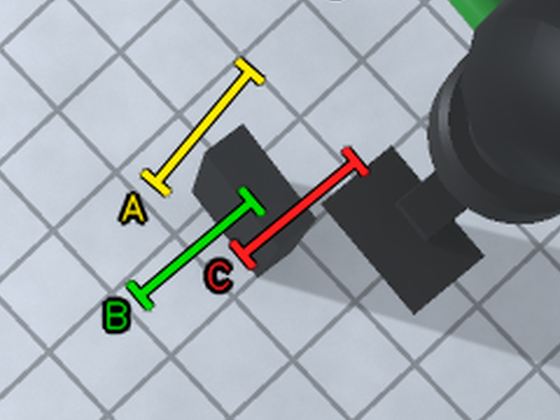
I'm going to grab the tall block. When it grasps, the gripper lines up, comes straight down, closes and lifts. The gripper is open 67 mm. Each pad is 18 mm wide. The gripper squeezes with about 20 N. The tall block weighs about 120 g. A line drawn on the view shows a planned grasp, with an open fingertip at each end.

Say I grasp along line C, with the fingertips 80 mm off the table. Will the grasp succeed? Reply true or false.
true
